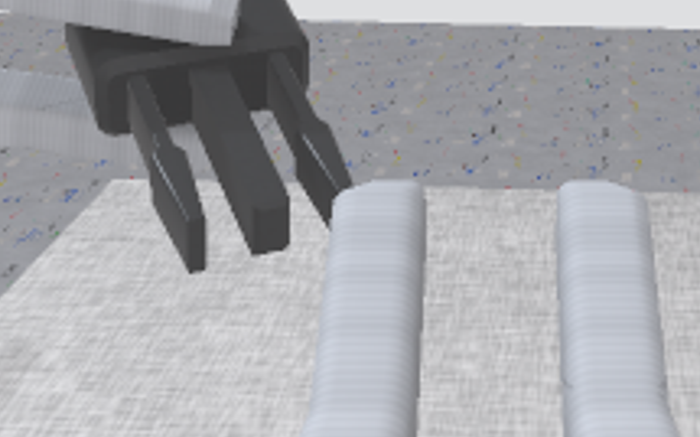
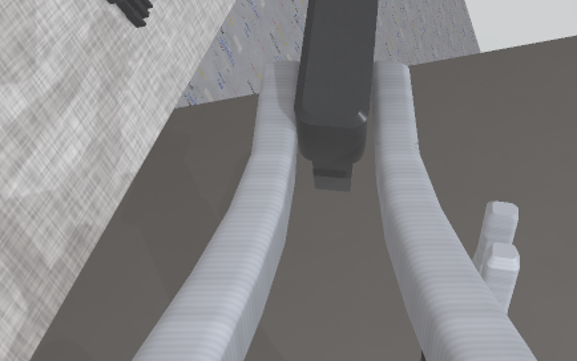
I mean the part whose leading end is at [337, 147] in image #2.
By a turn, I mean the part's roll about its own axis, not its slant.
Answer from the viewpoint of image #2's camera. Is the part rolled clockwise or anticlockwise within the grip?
Clockwise

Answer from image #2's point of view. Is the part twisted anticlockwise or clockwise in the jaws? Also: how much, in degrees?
5° clockwise

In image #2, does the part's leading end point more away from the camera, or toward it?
Away
